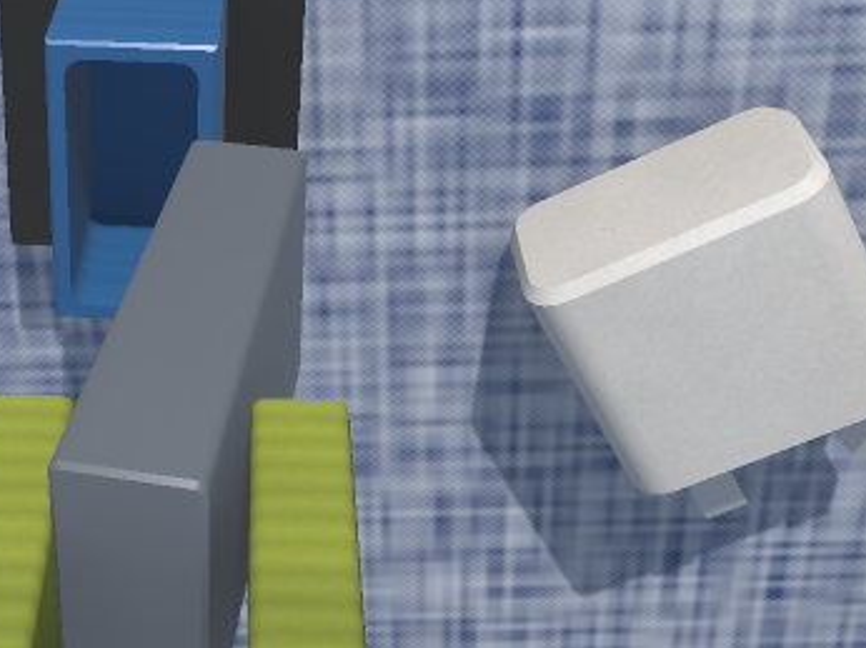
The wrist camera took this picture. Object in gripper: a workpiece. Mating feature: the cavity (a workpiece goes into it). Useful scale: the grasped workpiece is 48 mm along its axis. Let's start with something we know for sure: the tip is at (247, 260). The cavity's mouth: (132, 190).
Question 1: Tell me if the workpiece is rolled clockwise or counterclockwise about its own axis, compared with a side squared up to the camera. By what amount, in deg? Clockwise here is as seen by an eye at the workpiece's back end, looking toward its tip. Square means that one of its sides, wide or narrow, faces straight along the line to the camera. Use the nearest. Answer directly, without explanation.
Counterclockwise, 14.2°
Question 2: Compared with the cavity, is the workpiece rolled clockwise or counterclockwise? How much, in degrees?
Counterclockwise, 0.9°
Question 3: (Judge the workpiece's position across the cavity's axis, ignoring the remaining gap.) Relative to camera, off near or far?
Far
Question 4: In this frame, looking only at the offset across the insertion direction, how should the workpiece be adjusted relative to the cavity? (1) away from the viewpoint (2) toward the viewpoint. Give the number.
2
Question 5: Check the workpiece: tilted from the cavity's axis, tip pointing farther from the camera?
No
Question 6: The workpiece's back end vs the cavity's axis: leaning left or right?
Left
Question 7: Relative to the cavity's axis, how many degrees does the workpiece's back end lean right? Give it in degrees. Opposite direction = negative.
-9.0
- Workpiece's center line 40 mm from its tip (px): (155, 542)
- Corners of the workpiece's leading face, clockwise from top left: (195, 140), (303, 152), (295, 372), (197, 359)
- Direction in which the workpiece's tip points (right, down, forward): [0.19, -0.47, 0.86]
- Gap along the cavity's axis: 6.4 mm
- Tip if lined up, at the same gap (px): (126, 222)
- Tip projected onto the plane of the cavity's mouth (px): (249, 227)
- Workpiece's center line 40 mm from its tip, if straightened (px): (234, 541)
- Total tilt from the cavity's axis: 9.3°
